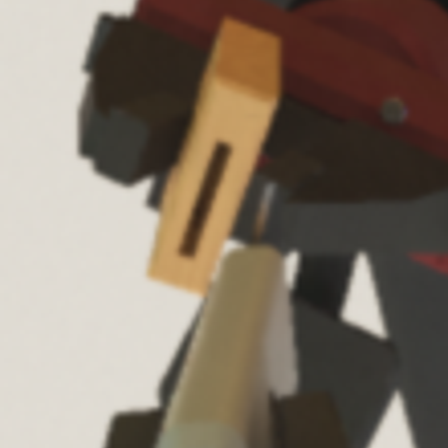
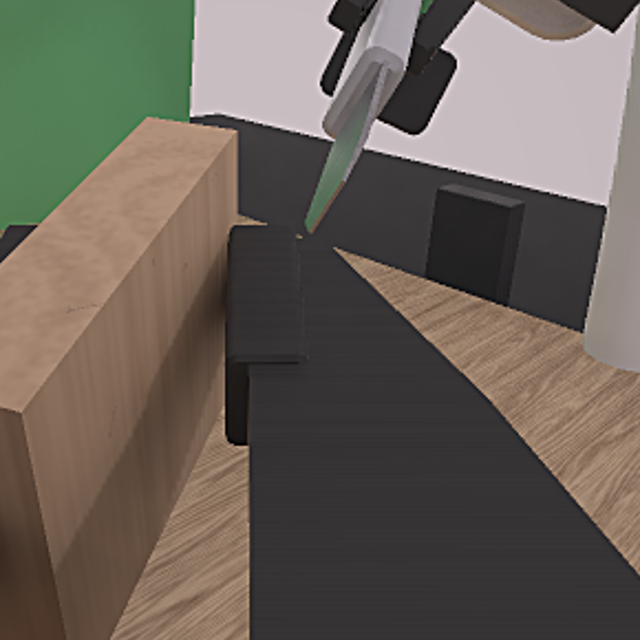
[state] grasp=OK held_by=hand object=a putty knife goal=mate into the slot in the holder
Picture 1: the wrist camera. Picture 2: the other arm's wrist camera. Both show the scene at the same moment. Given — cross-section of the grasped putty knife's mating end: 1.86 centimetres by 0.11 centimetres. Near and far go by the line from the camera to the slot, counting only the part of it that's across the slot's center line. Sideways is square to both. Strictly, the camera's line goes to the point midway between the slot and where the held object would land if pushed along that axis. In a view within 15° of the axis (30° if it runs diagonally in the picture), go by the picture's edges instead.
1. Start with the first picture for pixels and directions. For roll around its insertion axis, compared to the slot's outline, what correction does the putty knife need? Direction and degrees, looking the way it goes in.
Clockwise 25°

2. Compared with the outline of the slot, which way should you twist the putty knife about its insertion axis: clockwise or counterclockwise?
Twist it clockwise.

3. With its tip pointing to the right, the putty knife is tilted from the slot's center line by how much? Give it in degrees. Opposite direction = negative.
4

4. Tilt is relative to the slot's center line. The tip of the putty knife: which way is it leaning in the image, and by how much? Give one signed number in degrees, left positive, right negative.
-4°

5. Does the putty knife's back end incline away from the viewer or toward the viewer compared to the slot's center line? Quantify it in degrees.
toward, 1°

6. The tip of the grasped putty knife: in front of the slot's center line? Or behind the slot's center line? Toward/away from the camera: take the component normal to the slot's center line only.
in front

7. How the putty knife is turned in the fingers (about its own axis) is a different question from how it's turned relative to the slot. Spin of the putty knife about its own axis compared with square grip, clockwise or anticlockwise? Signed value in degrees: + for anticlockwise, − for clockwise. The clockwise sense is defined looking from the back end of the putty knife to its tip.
0

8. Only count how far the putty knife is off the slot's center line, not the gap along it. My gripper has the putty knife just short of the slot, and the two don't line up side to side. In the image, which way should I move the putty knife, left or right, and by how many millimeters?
Left, 12.2 mm

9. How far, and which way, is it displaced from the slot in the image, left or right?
12.2 mm right
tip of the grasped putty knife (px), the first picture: (281, 231)
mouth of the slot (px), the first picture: (204, 201)
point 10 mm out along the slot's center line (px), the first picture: (201, 220)
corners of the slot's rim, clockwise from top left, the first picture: (216, 139), (233, 145), (193, 260), (176, 254)
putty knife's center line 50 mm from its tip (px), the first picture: (251, 352)
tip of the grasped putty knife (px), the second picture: (326, 207)
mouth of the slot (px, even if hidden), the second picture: (197, 240)
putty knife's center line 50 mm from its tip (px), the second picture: (368, 78)
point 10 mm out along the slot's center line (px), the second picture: (224, 200)
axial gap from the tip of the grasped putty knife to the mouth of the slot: 23.8 mm
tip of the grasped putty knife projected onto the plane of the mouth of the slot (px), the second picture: (280, 304)
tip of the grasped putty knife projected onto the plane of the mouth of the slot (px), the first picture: (282, 183)
